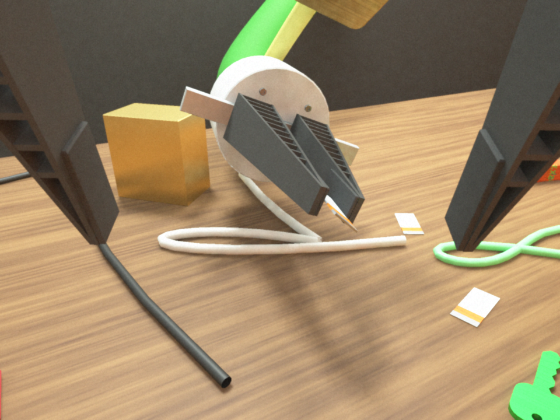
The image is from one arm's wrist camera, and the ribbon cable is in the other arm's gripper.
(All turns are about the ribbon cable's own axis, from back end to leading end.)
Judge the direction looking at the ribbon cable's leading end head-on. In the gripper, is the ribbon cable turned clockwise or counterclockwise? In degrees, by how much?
clockwise, 22°
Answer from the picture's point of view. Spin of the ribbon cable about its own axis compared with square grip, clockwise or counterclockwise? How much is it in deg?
clockwise, 22°
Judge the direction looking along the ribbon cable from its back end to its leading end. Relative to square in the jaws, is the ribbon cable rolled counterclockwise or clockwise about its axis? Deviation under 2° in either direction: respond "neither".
counterclockwise
